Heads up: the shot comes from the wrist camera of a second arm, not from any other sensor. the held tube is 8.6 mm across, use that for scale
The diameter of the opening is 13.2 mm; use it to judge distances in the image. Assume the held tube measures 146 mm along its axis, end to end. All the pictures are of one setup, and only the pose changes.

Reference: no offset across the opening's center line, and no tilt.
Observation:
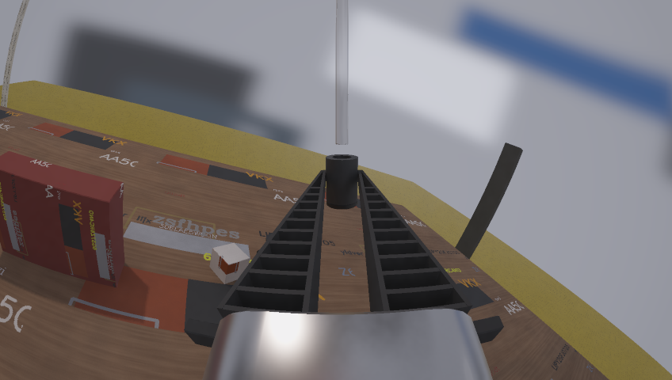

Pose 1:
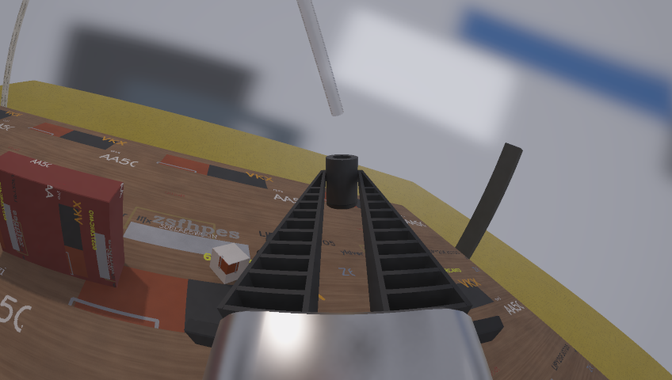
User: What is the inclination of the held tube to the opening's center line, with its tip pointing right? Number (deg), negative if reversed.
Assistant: 15
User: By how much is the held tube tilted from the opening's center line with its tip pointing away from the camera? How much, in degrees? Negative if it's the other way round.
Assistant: 20
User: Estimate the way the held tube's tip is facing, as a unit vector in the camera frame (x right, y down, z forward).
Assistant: [0.25, 0.78, 0.57]

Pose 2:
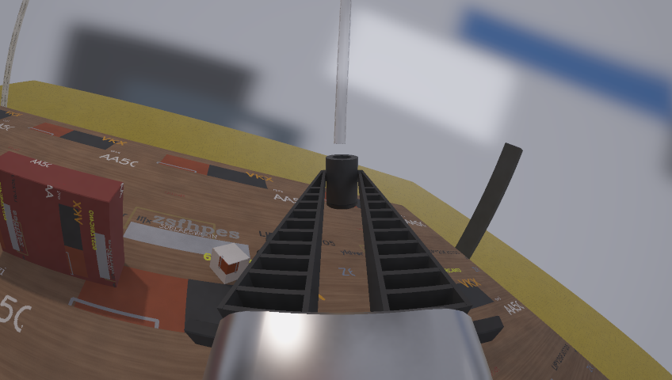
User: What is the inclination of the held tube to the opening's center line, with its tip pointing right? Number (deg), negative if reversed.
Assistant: -2
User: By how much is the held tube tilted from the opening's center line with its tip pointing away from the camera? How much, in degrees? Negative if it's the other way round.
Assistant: -3
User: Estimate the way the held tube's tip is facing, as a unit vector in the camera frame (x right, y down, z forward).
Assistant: [-0.04, 0.98, 0.22]

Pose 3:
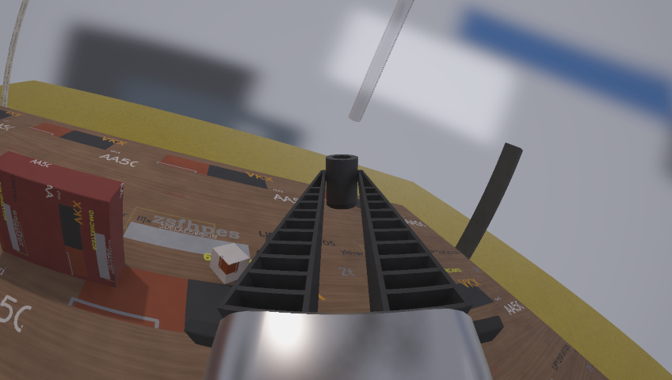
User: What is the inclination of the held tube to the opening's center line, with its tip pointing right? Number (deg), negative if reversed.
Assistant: -21
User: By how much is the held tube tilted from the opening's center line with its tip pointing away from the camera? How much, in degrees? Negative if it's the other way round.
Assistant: 20
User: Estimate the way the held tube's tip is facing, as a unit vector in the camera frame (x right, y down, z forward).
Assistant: [-0.34, 0.76, 0.56]

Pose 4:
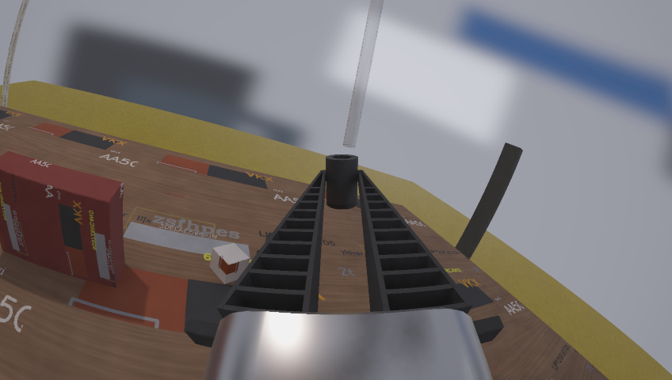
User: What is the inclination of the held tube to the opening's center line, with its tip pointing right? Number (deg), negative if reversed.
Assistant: -10
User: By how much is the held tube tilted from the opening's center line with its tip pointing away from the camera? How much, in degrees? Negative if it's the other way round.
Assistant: 6
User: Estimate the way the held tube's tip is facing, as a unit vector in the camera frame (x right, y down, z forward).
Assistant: [-0.18, 0.91, 0.37]

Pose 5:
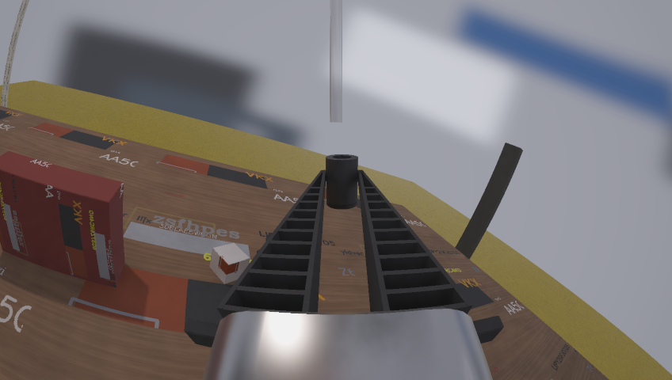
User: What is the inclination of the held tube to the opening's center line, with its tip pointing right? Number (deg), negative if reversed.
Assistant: 0
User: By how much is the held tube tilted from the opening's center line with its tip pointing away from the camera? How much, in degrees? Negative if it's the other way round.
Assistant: 0
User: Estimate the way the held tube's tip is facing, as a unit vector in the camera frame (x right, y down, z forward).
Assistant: [0.00, 0.96, 0.28]

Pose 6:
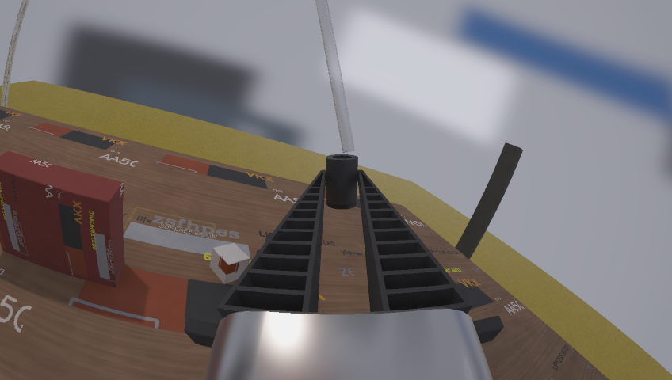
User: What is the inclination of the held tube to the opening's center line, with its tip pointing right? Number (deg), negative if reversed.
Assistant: 10
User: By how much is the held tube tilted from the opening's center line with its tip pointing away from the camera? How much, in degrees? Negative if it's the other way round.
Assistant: -4
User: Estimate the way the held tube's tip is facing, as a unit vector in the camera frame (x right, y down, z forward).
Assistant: [0.17, 0.97, 0.19]

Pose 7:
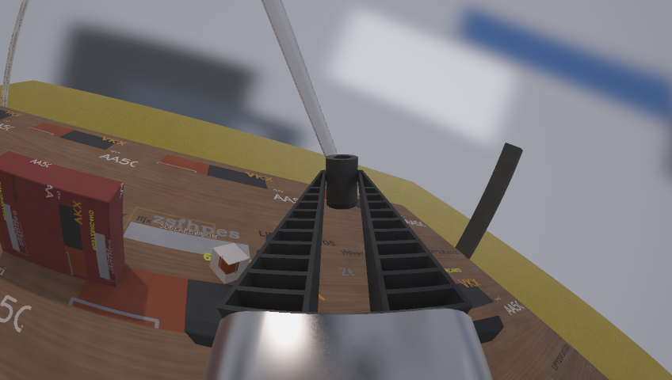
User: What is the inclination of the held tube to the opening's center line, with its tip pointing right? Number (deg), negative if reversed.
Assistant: 15
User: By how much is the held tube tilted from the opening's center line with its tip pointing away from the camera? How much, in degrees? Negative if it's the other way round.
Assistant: 32
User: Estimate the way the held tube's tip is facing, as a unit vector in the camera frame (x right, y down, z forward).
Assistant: [0.25, 0.65, 0.72]
